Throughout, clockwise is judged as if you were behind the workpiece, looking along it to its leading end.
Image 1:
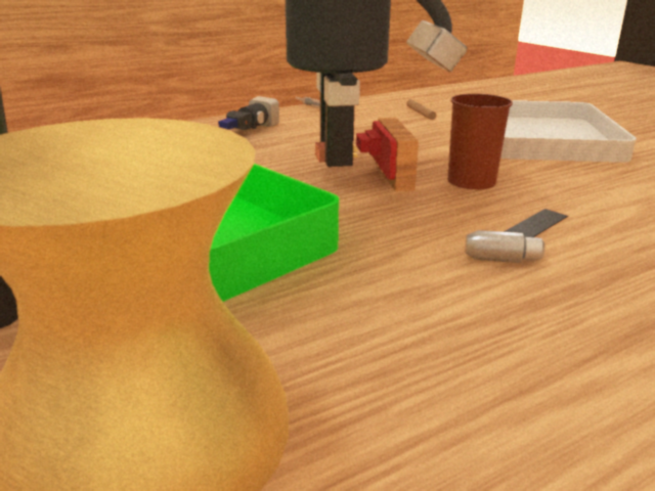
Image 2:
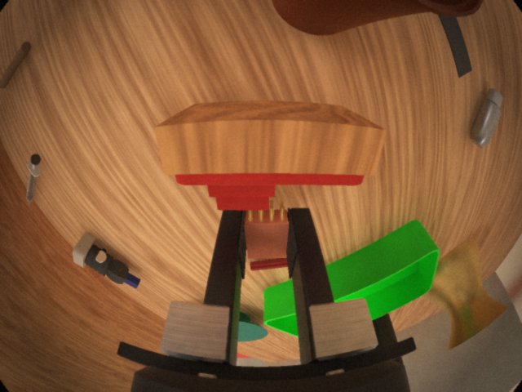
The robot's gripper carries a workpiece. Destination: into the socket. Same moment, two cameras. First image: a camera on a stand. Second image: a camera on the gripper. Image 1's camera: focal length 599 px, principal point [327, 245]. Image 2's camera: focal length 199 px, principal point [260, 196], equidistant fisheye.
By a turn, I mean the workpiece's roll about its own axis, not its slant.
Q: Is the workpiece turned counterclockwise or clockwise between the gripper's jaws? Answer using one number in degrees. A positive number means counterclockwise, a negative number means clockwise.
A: 0
